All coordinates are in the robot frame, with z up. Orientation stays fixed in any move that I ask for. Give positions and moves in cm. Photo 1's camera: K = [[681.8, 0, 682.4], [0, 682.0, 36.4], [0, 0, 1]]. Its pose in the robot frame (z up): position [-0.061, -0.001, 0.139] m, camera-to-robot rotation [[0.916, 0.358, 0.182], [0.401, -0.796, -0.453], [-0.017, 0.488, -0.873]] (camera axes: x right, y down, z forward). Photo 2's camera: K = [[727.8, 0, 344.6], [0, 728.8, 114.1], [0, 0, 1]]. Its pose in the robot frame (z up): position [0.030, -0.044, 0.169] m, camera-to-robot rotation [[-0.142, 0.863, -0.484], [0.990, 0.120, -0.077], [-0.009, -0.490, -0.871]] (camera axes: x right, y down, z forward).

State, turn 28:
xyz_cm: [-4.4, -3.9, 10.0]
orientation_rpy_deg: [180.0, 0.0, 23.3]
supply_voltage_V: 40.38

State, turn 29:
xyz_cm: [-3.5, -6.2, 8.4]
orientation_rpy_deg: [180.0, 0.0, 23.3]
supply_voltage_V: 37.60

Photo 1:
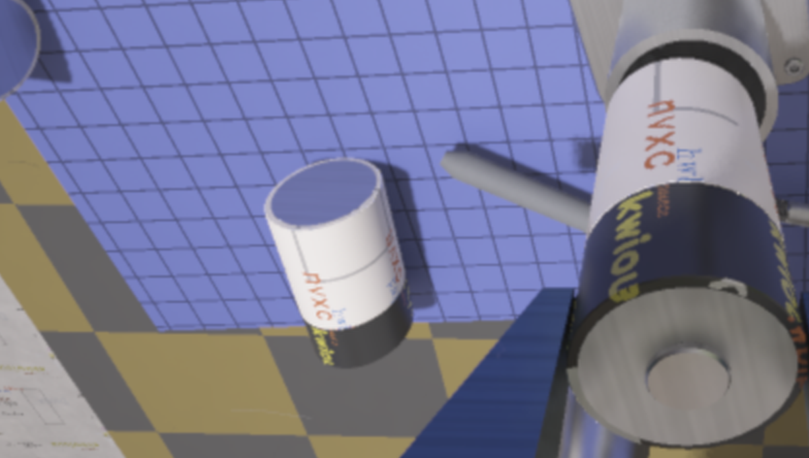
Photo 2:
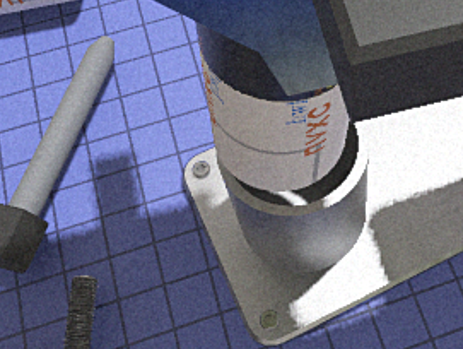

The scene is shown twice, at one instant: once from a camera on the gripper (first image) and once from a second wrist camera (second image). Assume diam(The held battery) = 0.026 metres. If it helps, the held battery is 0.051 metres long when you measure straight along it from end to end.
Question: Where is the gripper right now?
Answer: [-3.5, -6.2, 8.4]
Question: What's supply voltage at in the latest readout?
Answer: 37.60 V
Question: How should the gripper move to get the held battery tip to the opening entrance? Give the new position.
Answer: [-3.4, -6.0, 8.1]
